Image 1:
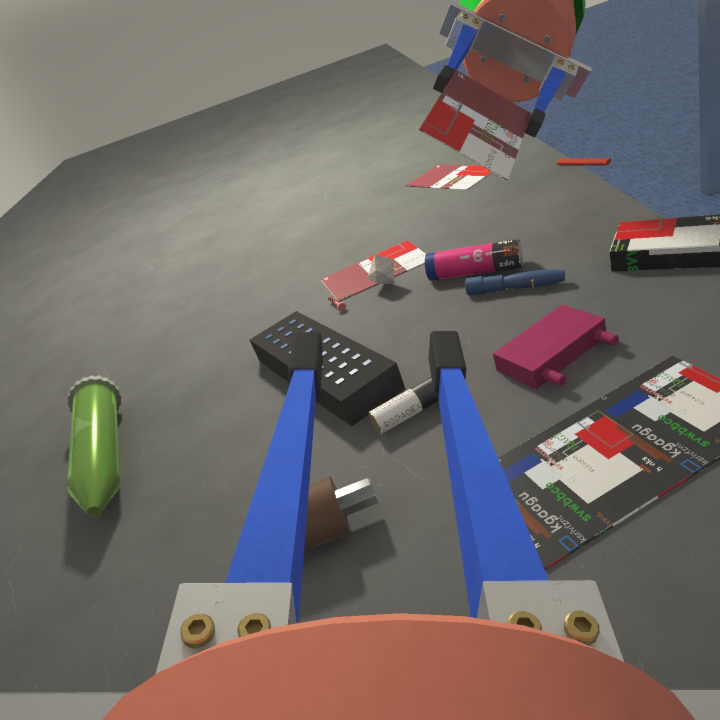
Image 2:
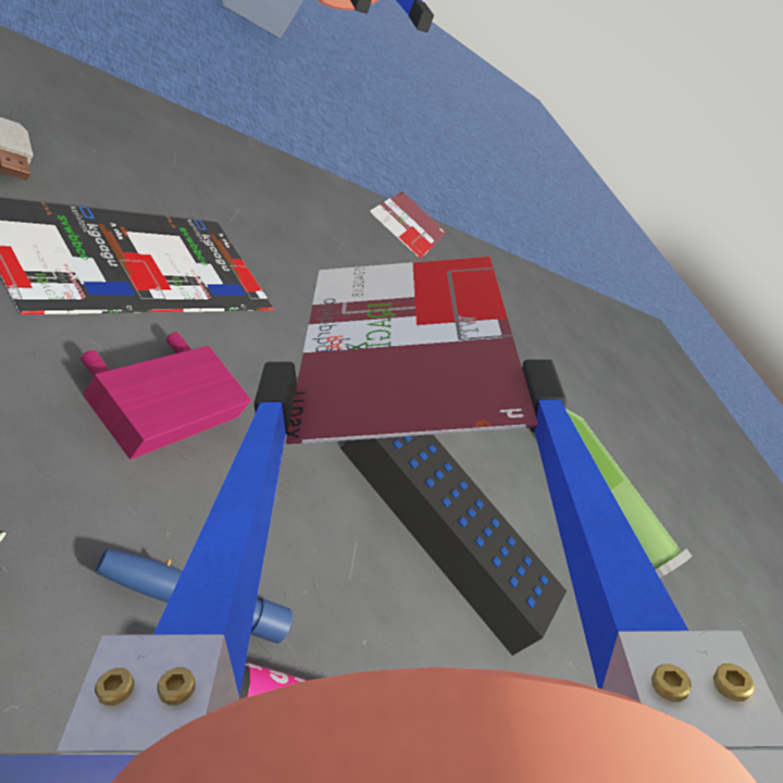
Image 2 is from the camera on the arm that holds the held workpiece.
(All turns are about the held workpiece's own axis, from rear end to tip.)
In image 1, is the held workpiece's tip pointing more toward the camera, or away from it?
toward
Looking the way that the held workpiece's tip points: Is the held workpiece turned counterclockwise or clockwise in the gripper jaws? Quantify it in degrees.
counterclockwise, 4°
